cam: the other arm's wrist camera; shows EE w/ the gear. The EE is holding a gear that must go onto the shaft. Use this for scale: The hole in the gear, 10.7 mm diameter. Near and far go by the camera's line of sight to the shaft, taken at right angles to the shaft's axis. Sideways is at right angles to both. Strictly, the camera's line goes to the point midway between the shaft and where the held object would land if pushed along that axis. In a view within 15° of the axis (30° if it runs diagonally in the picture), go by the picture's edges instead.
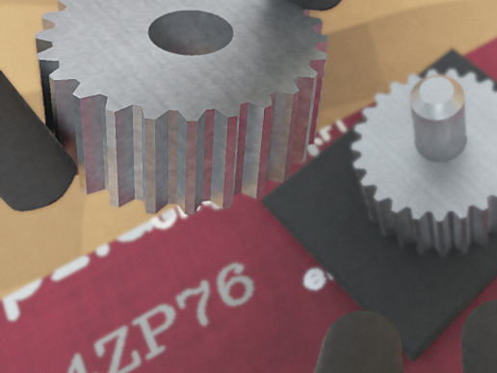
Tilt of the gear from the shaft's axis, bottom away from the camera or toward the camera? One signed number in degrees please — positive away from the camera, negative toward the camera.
-12
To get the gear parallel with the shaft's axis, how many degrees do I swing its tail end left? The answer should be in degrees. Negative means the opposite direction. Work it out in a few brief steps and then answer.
Bottom at (189, 120)
10 mm back along its center line: (190, 65)
If it were straight, that would be at (167, 79)
The difference has a component of 23.9 px right
At about 7.83 px/mm, that's 23.9 / 7.83 = 3.1 mm
Its tail end leans asin(3.1 / 10) = 18° that way, so its bottom points left
So: 18
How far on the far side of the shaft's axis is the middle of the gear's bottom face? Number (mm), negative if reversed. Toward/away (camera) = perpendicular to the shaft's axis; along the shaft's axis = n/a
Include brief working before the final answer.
Bottom at (189, 120), shaft at (436, 90)
Gap along the axis ≈ 23.4 mm
Pushed straight on, it lands at (230, 198)
Its miss has a component of 44.9 px toward the camera
Scale that way ≈ 4.69 px/mm
Offset = 44.9 / 4.69 = 9.6 mm
So: -9.6
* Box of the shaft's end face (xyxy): [419, 77, 453, 104]
